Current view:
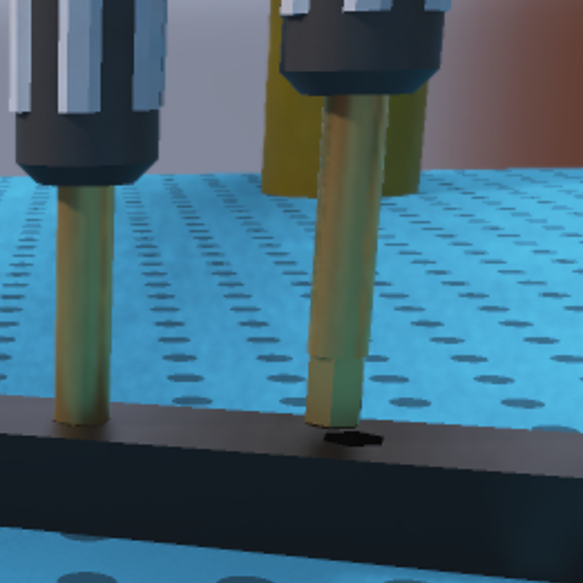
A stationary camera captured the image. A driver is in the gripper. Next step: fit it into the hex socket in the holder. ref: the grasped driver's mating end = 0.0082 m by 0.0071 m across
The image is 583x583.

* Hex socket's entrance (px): (353, 438)
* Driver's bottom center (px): (332, 424)
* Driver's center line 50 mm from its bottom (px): (359, 48)
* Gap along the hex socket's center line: 1.7 mm
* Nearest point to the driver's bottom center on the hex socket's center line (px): (354, 427)
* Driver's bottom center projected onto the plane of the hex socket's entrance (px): (331, 436)
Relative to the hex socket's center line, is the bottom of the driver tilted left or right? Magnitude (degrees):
0°
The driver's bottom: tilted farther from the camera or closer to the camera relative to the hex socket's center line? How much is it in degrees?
Closer, 1°
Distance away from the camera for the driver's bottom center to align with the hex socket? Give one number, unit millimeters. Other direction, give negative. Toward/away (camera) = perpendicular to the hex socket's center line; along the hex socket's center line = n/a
-0.9
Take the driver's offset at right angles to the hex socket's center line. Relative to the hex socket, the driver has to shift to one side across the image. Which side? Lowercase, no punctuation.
right
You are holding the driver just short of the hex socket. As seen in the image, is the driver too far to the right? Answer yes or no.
No
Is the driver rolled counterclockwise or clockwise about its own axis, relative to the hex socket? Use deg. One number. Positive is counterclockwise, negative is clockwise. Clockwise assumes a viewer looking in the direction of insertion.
0
